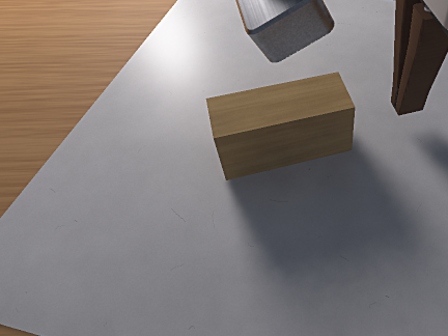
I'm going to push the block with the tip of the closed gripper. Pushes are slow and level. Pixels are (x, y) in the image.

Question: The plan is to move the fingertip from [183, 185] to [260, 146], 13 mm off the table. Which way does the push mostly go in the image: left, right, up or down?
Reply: right

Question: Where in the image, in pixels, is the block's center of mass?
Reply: [282, 125]

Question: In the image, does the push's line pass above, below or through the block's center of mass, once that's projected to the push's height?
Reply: Through it

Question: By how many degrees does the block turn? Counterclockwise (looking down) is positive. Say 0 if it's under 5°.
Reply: 0
